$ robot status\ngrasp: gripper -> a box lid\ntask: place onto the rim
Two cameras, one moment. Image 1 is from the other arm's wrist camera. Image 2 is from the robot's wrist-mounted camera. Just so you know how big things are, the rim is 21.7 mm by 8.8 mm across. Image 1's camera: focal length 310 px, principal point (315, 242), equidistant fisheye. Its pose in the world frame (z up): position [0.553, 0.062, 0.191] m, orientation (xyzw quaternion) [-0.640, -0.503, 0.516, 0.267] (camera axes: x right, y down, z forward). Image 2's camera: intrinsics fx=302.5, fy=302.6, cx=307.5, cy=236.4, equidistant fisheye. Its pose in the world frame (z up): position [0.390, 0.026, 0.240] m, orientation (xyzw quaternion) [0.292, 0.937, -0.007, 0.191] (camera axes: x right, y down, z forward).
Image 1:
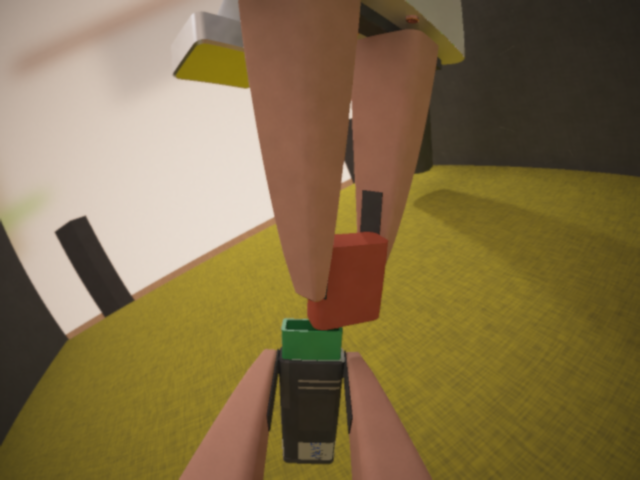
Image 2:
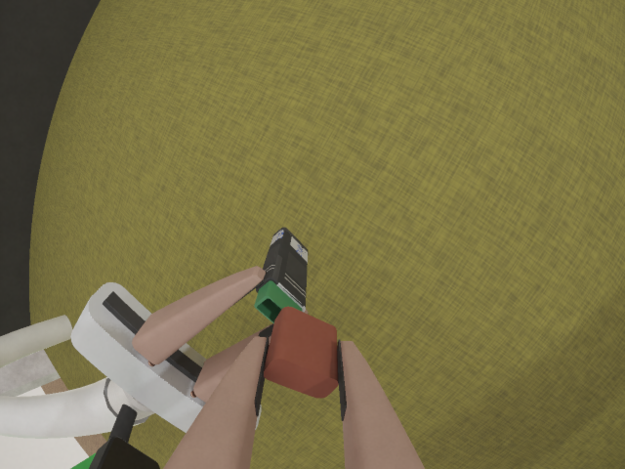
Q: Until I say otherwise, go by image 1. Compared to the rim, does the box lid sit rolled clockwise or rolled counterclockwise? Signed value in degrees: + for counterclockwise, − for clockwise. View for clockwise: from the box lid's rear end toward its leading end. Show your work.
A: Across its leading end, its midline runs from (310, 322) to (374, 311)
Matched to the rim, that would run from (308, 315) to (377, 316)
So it's rolled about 19° counterclockwise
So: 19
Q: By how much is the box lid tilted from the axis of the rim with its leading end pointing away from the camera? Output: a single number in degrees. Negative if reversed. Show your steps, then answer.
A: Leading end at (343, 316)
30 mm back along its center line: (348, 240)
If it were straight, that would be at (348, 239)
The difference has a component of 1.0 px toward the camera
At about 0.75 px/mm, that's 1.0 / 0.75 = 1.3 mm
Its rear end leans asin(1.3 / 30) = 2° that way, so its leading end points away from the camera
So: 2
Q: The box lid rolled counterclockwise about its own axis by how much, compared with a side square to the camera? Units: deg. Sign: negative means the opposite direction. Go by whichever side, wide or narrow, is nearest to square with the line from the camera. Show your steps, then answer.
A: Across its leading end, its midline runs from (310, 322) to (374, 311)
Square to the camera, that would run from (308, 313) to (378, 318)
So it's rolled about 26° counterclockwise
So: 26
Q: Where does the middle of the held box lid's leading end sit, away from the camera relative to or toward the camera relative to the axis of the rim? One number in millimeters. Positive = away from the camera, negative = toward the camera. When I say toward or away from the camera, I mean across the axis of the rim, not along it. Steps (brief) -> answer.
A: Image 1: leading end at (343, 316), rim at (312, 325)
Image 2: leading end at (305, 326), rim at (277, 316)
Let g be the gap along the axis, d the offset away from image 1's camera, and s the offset to the right in image 1
s ≈ 11.2 mm
In image 1 it looks 3.5 mm out along the axis: 0.86 g + 0.51 d - 0.03 s = 3.5
In image 2 it looks 2.5 mm out along the axis: 0.61 g - 0.6 d + 0.52 s = 2.5
Solving: g = 0.7 mm, d = 6.3 mm
So: 6.3
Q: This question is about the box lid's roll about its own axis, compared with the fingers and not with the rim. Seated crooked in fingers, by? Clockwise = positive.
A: +26°
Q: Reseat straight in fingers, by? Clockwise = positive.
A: -26°
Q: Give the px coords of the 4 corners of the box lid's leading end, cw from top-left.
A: (304, 313), (366, 303), (382, 319), (316, 332)
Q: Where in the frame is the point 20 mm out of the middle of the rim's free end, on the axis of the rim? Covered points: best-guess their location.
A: (313, 273)
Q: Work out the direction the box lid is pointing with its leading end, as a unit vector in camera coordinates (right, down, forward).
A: [-0.03, 0.95, 0.31]
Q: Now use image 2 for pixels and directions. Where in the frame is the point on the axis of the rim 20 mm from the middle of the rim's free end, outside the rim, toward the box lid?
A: (272, 347)
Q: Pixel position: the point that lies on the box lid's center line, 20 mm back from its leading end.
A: (302, 359)
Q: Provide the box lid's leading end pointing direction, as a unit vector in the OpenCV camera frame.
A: [0.05, -0.40, 0.92]
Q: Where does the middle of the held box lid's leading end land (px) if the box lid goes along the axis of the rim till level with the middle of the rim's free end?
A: (305, 325)
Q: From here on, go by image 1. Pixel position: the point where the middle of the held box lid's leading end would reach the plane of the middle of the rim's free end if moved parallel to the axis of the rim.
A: (343, 318)
